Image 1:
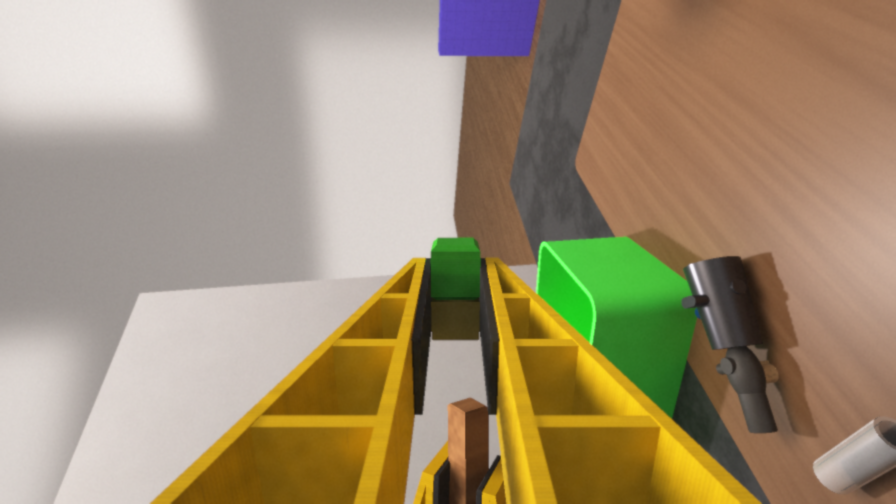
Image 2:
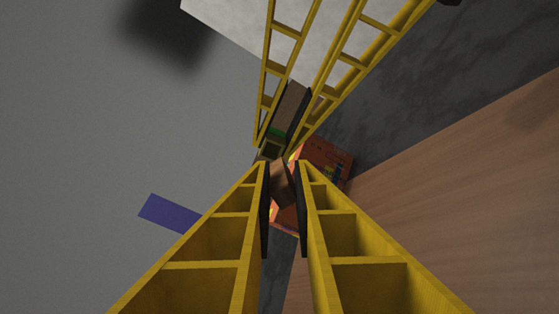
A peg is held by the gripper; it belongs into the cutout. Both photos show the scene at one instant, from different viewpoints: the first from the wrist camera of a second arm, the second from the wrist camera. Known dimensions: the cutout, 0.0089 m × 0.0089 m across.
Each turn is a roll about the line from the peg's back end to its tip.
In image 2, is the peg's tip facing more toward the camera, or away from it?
Away
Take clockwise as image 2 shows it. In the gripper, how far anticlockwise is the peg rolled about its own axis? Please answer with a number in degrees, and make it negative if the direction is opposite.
31
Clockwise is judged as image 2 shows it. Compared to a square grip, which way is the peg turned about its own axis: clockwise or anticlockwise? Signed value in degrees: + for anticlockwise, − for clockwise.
31
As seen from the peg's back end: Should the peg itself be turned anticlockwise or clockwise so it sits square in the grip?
Clockwise
